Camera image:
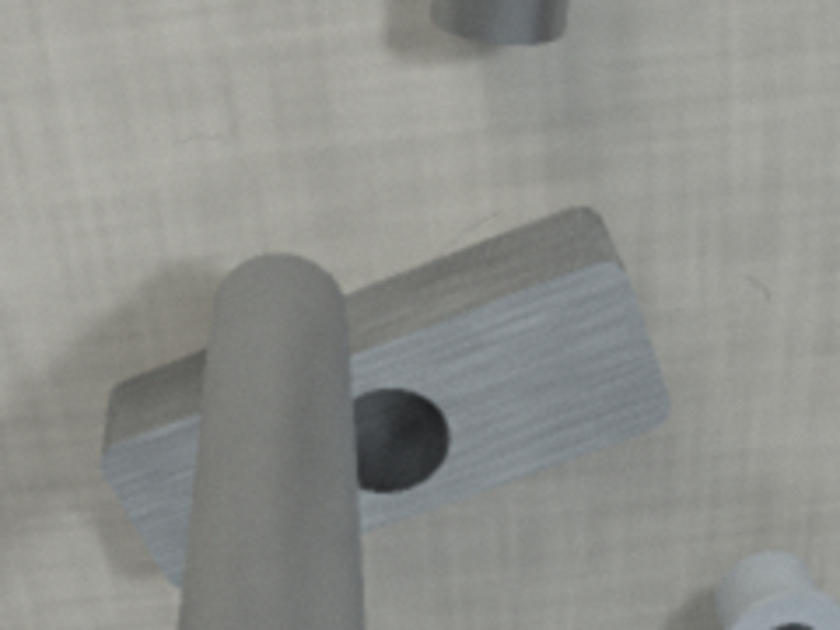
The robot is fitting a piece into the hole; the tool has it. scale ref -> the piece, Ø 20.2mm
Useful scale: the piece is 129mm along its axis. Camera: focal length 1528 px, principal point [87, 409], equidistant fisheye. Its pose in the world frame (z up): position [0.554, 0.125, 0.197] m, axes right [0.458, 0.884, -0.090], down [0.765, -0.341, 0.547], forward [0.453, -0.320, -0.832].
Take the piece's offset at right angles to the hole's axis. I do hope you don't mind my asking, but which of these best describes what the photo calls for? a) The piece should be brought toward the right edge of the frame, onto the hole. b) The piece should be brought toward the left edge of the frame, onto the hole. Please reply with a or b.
a
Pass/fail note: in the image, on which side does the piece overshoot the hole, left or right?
Left
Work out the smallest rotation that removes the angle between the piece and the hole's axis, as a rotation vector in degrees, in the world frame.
[0, 3, 0]
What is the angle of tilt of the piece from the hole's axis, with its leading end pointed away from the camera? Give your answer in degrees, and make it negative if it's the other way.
3.3
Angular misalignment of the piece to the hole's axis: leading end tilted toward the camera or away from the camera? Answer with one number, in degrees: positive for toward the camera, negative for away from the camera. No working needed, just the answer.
-3.3
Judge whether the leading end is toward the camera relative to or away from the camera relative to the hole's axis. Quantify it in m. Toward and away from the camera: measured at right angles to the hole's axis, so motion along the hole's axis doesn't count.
Toward, 0.029 m
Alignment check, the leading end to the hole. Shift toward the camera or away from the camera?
Away
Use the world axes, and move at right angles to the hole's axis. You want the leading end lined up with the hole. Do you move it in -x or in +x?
+x
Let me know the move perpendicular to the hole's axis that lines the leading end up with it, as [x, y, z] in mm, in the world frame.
[32.5, 5.2, 0.0]
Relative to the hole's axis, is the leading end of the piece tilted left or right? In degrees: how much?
Right, 1.1°
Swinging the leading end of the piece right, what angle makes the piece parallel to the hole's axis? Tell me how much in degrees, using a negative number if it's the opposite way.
-1.1
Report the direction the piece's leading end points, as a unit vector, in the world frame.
[0.06, 0.00, -1.00]
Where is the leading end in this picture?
[279, 314]
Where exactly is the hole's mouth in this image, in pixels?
[387, 441]
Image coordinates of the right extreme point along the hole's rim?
[450, 436]
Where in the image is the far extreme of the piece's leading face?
[285, 374]
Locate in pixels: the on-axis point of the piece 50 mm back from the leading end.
[275, 499]
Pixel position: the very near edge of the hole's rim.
[384, 388]
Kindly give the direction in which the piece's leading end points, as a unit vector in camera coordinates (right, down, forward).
[0.12, -0.50, 0.86]
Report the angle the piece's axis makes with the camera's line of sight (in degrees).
26.4°
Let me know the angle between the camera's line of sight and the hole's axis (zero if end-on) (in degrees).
34.7°
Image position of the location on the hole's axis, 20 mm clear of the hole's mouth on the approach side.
[396, 516]
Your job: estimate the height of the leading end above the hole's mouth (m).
0.007 m
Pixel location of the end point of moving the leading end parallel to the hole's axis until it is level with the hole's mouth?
[278, 292]
